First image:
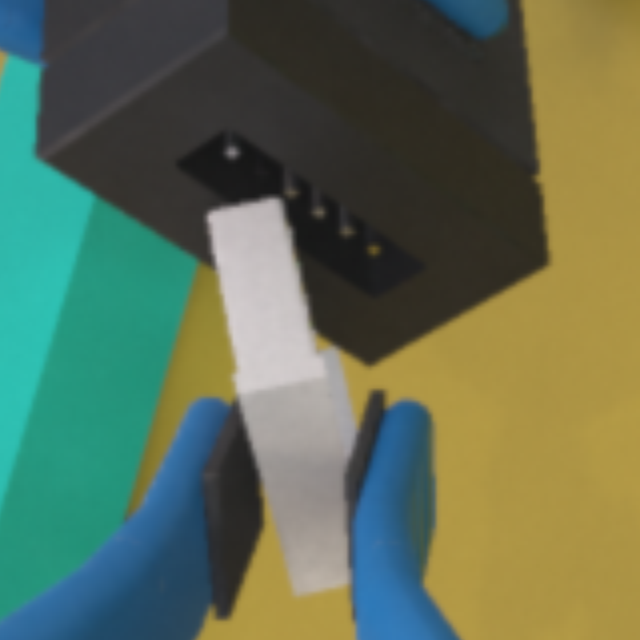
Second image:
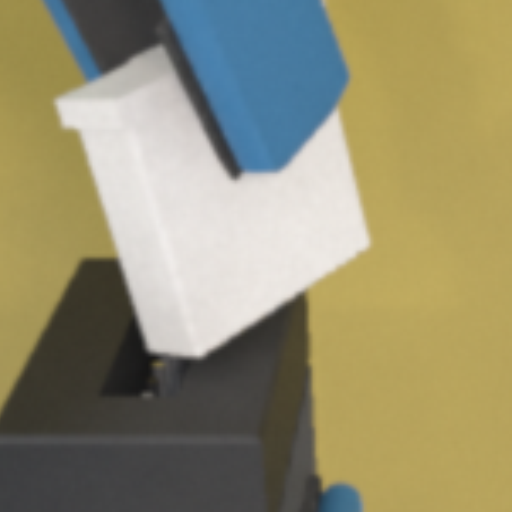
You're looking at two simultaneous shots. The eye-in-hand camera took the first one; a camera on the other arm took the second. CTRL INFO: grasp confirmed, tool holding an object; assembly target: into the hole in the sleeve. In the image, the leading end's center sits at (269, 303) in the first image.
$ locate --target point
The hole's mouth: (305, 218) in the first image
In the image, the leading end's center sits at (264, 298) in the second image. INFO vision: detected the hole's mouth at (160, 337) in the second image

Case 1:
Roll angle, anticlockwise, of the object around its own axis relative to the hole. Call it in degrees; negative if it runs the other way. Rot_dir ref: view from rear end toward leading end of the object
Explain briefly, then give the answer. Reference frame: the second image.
Across its leading end, its midline runs from (172, 357) to (347, 244)
Matched to the hole, that would run from (249, 353) to (277, 249)
So it's rolled about 35° clockwise
So: -35
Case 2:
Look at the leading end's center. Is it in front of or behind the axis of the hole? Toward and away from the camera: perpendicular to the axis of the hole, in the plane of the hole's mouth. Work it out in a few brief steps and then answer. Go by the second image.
The second image: leading end at (264, 298), hole at (160, 337)
The first image: leading end at (269, 303), hole at (305, 218)
Let g be the gap along the axis, d the offset away from the second image's camera, and s the offset to the right in the second image
s ≈ 8.1 mm
In the second image it looks 2.4 mm out along the axis: 0.92 g + 0.39 d - 0.01 s = 2.4
In the first image it looks -2.9 mm across the axis (right is positive): 0.79 d - 0.61 s = -2.9
Solving: g = 1.6 mm, d = 2.6 mm
So: Behind
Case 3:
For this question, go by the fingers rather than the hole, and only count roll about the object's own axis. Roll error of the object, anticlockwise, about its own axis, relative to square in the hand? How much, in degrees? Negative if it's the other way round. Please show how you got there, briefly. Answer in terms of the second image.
Across its leading end, its midline runs from (172, 357) to (347, 244)
Square in the fingers, that would run from (167, 356) to (352, 244)
So it's rolled about 3° anticlockwise
So: +3
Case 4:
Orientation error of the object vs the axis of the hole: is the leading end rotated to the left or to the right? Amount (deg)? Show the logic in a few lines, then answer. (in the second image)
Leading end at (264, 298)
10 mm back along its center line: (230, 175)
If it were straight, that would be at (255, 172)
The difference has a component of 25.5 px to the left
At about 13.46 px/mm, that's 25.5 / 13.46 = 1.9 mm
Its rear end leans asin(1.9 / 10) = 11° that way, so its leading end points to the right
So: 11 degrees right
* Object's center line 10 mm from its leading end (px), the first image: (289, 395)
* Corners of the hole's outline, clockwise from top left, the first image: (171, 164), (228, 126), (429, 267), (374, 299)
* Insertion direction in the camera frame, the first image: [-0.12, -0.83, 0.54]
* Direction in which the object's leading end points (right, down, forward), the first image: [-0.27, -0.74, 0.62]
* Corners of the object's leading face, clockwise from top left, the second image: (146, 354), (321, 242), (373, 246), (199, 360)
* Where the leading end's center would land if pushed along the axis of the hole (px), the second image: (265, 318)
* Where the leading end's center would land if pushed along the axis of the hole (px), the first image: (269, 286)
